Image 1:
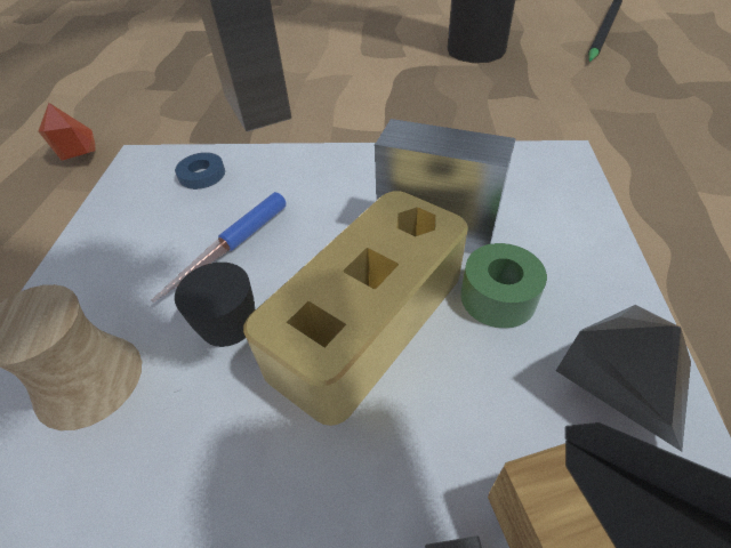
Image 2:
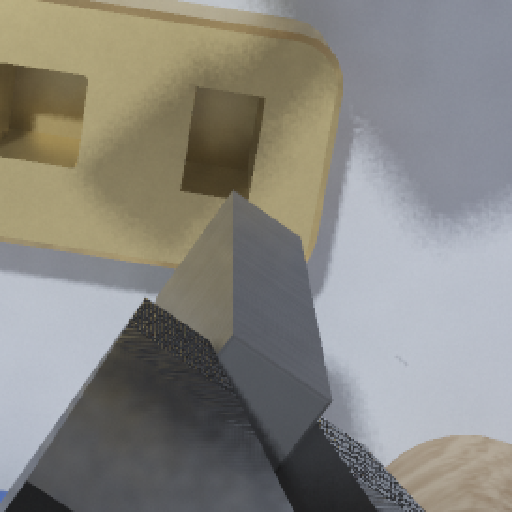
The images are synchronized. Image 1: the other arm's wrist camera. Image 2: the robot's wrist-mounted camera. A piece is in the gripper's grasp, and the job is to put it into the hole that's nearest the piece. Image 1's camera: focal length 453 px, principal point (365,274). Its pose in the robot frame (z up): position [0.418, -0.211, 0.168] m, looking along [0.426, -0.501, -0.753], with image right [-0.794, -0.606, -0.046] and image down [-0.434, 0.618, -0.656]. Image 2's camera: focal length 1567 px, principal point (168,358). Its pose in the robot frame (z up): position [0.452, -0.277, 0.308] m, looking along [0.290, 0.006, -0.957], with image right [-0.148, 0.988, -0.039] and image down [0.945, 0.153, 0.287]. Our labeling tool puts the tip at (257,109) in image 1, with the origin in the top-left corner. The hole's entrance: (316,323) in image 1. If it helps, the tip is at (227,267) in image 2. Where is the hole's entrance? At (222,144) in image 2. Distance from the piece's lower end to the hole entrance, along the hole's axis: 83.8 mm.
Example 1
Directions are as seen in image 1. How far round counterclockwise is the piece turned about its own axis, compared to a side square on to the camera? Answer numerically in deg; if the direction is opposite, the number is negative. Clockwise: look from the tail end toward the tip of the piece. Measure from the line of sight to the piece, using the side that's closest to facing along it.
+11
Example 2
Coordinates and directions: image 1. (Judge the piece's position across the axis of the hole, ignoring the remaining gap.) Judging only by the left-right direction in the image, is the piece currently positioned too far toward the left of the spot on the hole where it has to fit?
Yes
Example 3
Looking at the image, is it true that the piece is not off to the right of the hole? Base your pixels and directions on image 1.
Yes
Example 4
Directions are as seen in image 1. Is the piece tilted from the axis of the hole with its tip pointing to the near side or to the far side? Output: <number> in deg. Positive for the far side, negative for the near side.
0
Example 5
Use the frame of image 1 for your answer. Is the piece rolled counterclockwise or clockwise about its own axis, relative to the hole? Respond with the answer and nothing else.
clockwise
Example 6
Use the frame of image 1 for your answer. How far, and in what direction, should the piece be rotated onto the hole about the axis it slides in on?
26 degrees counterclockwise
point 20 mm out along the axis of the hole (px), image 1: (308,288)
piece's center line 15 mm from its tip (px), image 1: (240,38)
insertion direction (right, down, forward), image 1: [0.05, 0.66, 0.75]
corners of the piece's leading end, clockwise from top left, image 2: (232,189), (300,236), (222,342), (156,296)
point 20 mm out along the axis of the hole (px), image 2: (221,163)
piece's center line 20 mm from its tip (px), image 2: (227,308)
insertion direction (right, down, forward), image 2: [0.04, -0.29, 0.96]
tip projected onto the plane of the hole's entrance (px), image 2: (229,156)
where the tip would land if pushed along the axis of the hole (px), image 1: (309,323)
